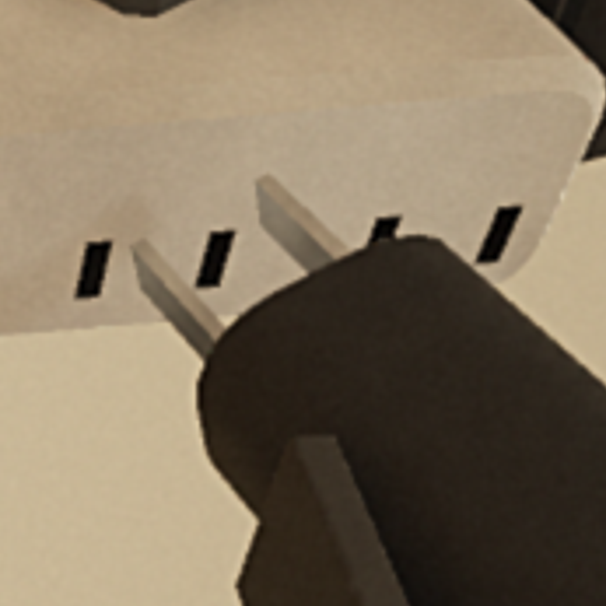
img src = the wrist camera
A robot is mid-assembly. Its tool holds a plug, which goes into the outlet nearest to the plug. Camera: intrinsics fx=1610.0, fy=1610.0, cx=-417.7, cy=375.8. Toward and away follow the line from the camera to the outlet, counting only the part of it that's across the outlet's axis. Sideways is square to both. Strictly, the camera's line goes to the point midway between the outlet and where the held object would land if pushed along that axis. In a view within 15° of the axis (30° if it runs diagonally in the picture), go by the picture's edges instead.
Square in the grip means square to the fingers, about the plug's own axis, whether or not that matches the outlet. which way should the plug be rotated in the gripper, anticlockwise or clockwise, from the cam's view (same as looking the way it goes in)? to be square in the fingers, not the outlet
clockwise

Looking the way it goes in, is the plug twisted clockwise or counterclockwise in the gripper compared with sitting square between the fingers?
It's twisted counterclockwise in the gripper.

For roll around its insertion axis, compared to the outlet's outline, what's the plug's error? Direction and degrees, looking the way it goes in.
Counterclockwise 21°

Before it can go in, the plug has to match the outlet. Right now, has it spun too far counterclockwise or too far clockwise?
counterclockwise

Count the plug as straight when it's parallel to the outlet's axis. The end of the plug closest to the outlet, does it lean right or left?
It leans left.

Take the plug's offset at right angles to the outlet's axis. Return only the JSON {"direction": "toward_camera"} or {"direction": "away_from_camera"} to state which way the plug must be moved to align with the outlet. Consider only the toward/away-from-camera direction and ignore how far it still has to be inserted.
{"direction": "away_from_camera"}

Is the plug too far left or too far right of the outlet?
right
